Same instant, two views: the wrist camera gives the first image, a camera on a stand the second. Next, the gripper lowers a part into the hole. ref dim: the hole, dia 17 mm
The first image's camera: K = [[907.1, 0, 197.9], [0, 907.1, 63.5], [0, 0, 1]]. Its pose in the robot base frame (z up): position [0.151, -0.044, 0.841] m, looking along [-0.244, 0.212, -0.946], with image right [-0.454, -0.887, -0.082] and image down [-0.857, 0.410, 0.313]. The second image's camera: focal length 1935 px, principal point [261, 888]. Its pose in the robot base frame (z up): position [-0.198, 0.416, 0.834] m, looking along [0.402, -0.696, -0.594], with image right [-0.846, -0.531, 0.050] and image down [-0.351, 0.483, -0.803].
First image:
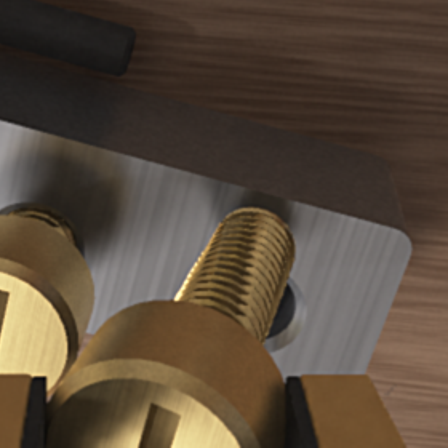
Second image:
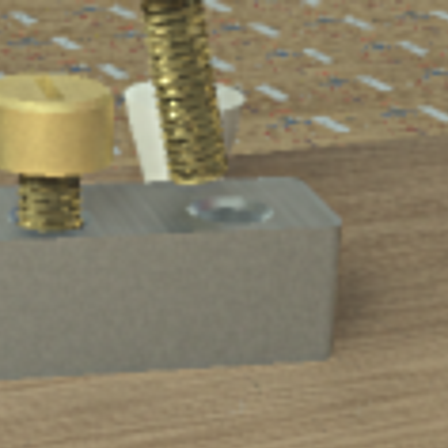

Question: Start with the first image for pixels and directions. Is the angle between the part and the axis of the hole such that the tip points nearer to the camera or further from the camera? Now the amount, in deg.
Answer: 2° further

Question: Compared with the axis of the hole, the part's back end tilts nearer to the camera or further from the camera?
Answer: nearer

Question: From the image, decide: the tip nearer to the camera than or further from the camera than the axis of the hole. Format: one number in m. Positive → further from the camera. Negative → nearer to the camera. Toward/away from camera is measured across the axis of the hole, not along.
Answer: -0.0172

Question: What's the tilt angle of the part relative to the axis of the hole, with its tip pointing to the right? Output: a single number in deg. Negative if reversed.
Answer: +11

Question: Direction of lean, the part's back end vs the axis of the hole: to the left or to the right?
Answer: left
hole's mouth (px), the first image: [253, 310]
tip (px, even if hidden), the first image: [255, 244]
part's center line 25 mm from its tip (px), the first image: [222, 313]
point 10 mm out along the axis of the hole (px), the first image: [252, 340]
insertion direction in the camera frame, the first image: [0.08, -0.31, 0.95]
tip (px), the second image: [198, 173]
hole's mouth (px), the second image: [230, 210]
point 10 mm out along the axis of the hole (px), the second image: [232, 169]
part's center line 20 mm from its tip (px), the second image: [185, 93]
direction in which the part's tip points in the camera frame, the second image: [0.13, 0.75, 0.64]
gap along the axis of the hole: 0.0042 m
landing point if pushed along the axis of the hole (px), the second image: [198, 190]
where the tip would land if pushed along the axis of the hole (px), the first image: [256, 233]

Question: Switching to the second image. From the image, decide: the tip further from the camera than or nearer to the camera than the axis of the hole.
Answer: further

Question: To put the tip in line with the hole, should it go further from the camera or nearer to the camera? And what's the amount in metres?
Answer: 0.0149 m nearer
